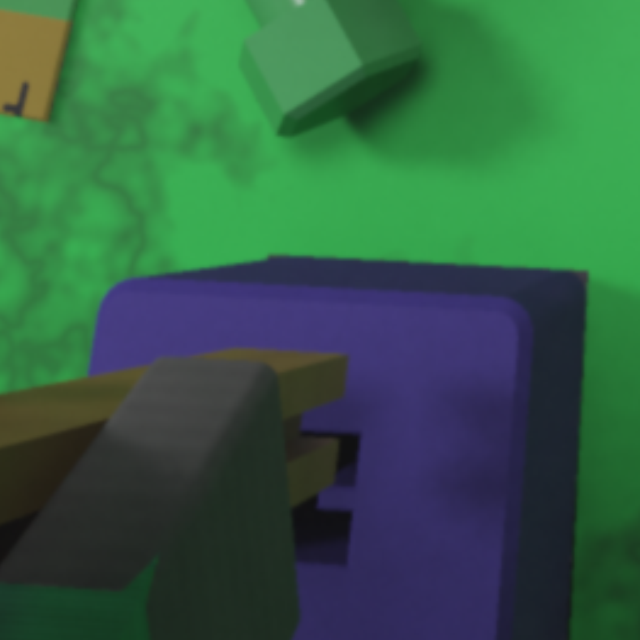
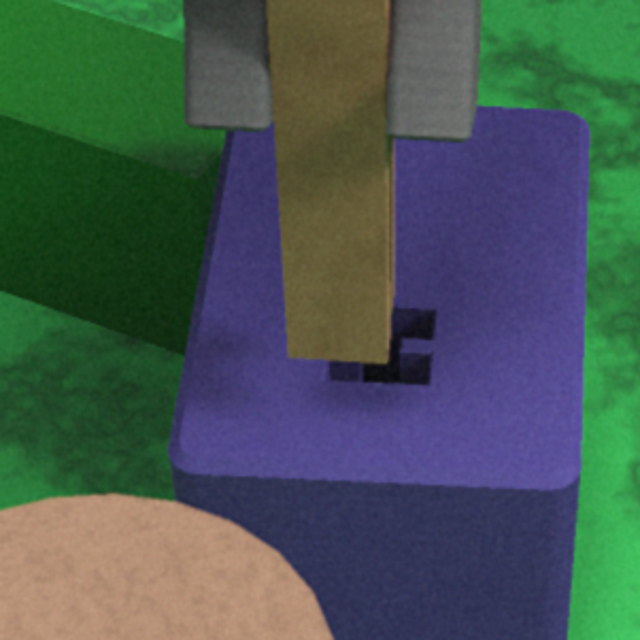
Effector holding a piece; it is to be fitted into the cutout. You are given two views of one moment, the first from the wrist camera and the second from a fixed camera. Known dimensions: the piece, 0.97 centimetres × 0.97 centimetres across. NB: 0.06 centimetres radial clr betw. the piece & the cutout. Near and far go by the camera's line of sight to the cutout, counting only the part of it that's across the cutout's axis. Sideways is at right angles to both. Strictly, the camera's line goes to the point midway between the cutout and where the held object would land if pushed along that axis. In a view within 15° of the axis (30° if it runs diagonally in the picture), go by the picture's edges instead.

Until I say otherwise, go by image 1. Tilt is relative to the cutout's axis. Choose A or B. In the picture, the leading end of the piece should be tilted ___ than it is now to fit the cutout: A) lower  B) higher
B
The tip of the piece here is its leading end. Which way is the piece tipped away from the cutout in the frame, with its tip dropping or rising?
dropping
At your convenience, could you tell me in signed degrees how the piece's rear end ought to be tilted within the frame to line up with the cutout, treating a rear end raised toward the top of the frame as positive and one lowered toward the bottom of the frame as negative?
-2.5°
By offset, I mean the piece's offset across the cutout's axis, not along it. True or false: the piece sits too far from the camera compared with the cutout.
False
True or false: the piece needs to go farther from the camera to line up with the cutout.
True
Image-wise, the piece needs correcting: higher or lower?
Lower
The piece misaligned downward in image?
No
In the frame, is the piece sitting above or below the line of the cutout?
Above
